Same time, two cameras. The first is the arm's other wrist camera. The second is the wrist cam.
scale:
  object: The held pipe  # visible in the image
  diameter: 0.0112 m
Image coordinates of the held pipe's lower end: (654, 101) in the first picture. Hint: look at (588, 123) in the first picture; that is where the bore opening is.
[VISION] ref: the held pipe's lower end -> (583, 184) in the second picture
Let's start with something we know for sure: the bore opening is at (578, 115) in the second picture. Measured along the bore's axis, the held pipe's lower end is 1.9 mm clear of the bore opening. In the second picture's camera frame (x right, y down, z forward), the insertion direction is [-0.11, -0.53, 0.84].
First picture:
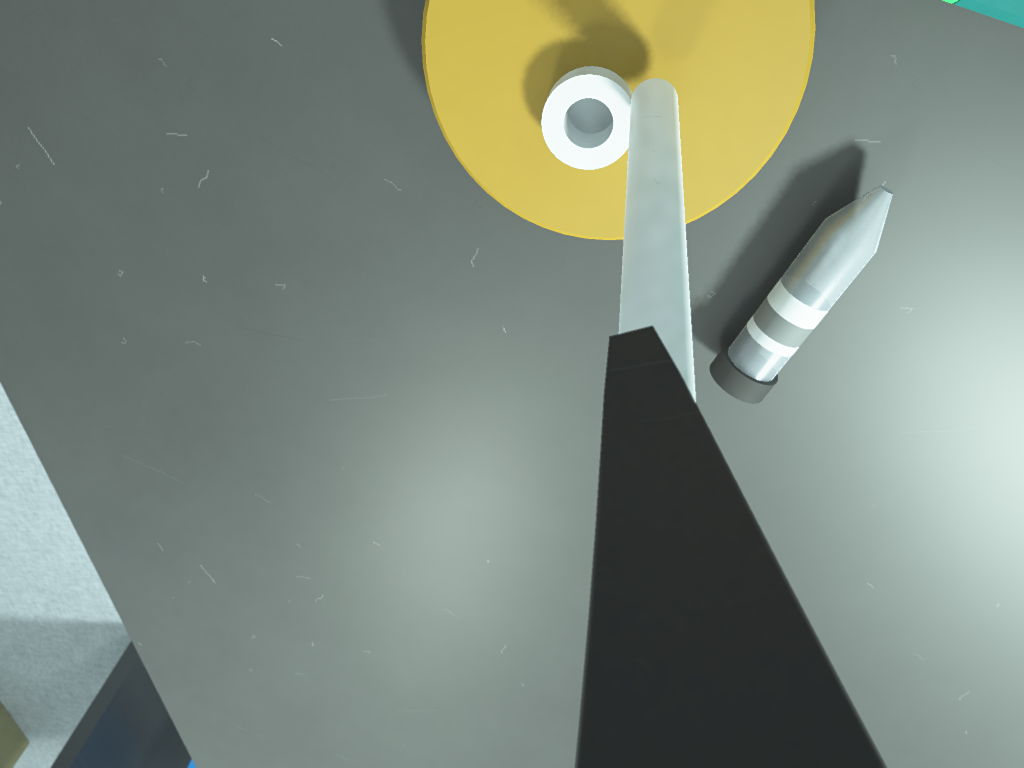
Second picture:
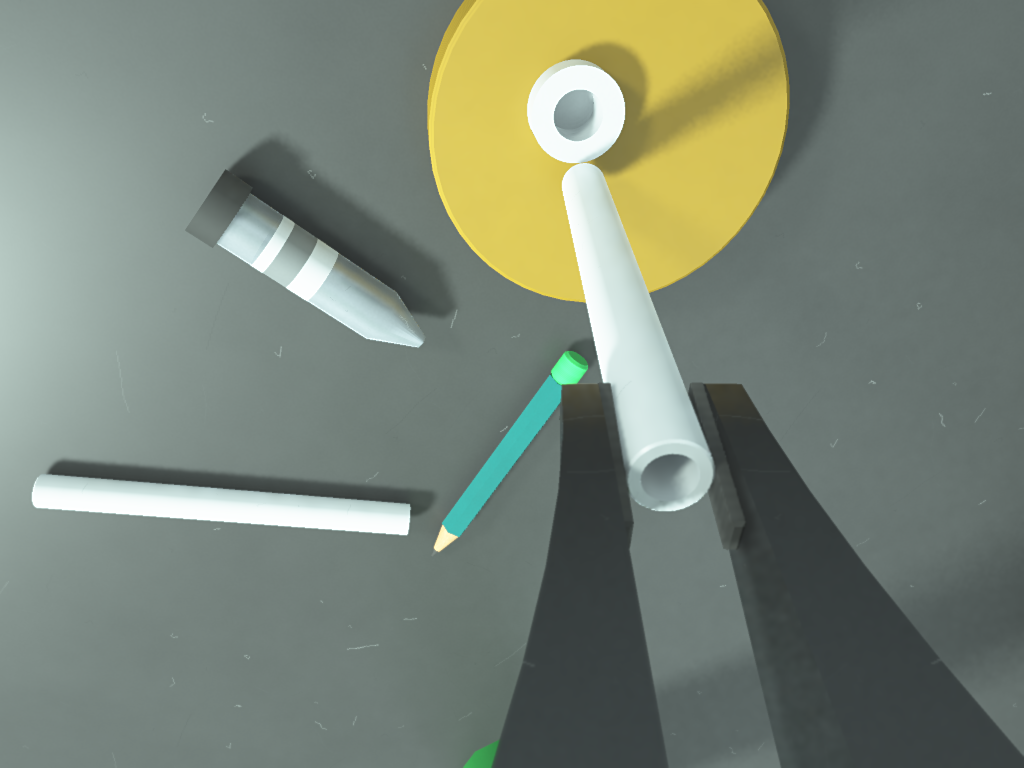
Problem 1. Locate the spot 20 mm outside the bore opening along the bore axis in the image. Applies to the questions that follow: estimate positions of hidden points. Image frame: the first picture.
(582, 150)
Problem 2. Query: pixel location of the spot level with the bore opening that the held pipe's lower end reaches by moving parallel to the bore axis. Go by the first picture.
(654, 99)
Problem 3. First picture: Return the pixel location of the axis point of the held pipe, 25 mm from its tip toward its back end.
(654, 146)
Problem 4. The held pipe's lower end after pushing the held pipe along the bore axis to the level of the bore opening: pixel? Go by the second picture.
(582, 182)
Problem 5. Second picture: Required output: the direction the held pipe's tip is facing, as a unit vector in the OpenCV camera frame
[-0.01, -0.52, 0.86]
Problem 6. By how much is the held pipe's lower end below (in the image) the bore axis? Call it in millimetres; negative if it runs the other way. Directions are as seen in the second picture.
+16.9
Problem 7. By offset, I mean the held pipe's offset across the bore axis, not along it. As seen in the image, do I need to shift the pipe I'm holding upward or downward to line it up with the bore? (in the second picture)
upward
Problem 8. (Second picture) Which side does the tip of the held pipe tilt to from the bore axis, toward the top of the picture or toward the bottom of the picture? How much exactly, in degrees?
1° down
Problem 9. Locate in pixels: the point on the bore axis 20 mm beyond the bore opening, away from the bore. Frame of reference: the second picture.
(594, 136)
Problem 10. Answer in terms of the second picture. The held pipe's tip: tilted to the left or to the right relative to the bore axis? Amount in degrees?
6° right
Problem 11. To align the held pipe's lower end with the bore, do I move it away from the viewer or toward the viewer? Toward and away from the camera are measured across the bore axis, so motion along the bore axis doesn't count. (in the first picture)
away
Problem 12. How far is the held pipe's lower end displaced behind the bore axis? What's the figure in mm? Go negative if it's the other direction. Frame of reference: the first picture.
-7.3
